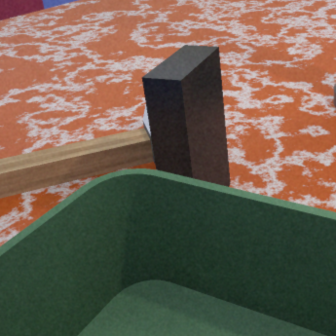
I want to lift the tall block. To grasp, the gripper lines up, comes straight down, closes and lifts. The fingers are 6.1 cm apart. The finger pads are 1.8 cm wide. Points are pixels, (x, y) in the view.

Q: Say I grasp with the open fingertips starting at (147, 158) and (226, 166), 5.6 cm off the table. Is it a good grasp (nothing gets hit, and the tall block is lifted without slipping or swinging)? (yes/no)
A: yes
